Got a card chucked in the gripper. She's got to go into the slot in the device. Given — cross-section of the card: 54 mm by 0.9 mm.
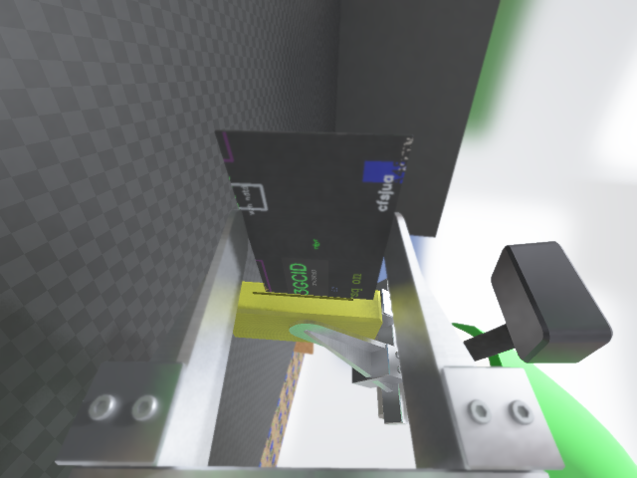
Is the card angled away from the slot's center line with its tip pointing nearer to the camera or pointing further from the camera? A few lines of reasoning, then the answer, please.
If it were straight, the card would be seen about 28° from end-on
It's seen about 30° from end-on
Its tail end leans 30 - 28 = 2° further from the camera, so its tip points nearer to the camera
=> Nearer

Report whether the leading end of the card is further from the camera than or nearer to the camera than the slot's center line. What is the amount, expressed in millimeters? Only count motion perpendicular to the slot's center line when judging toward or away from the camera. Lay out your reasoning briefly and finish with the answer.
Tip at (318, 295), slot at (302, 296)
Gap along the axis ≈ 8.9 mm
Pushed straight in, it lands at (318, 303)
Its miss has a component of 7.4 px nearer to the camera
Scale that way ≈ 1.72 px/mm
Offset = 7.4 / 1.72 = 4.3 mm
=> 4.3 mm nearer

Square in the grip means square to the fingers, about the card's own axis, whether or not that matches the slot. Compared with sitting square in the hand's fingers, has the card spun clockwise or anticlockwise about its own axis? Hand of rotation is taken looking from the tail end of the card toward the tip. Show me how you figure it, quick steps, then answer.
Across its tip, its midline runs from (268, 291) to (370, 299)
Square in the fingers, that would run from (267, 295) to (370, 294)
So it's rolled about 5° clockwise
=> Clockwise

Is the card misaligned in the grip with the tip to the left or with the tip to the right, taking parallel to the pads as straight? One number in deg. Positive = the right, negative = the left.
2

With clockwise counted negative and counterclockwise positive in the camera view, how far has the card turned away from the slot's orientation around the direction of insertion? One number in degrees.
-2°

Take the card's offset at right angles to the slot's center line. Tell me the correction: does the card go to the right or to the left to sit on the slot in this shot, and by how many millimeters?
To the left, 8.5 millimeters
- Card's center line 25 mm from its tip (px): (317, 265)
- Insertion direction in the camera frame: [-0.02, 0.63, 0.77]
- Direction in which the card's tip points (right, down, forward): [0.02, 0.66, 0.75]
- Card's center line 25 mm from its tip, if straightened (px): (319, 267)
